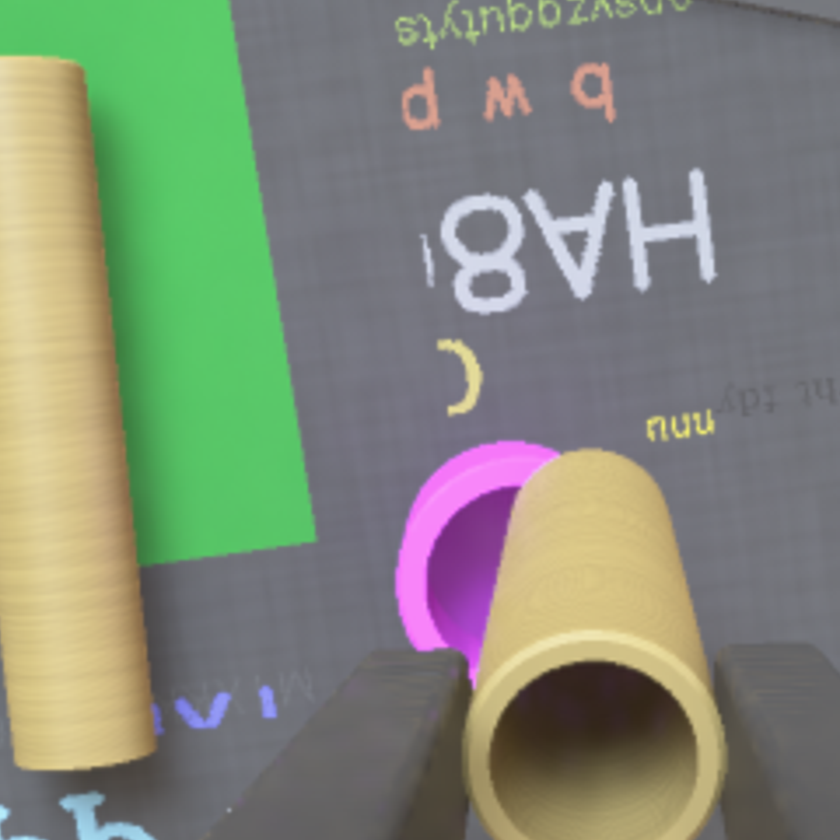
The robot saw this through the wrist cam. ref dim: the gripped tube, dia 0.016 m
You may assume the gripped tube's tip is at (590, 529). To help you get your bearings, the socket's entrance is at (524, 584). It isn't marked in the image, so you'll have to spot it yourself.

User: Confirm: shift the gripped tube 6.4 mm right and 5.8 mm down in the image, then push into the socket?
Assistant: No. That move goes the wrong way. Swing the gripped tube's tail end 4 degrees right and 6 degrees up in the image, pivoting on its leading end. Shift the gripped tube 6.4 mm left and 5.8 mm down in the image. Then slide it straight in.
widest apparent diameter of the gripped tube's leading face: 160 px
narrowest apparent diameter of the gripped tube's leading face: 157 px
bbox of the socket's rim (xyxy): [425, 485, 622, 681]
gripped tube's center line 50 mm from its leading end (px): (592, 652)
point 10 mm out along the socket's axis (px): (528, 596)

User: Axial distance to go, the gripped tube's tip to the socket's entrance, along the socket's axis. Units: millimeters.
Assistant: Hard to tell from nearly end-on: about 0 to 8 mm. A look from the side would settle it.
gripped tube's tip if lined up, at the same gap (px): (525, 588)
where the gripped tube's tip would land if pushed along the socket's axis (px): (587, 526)
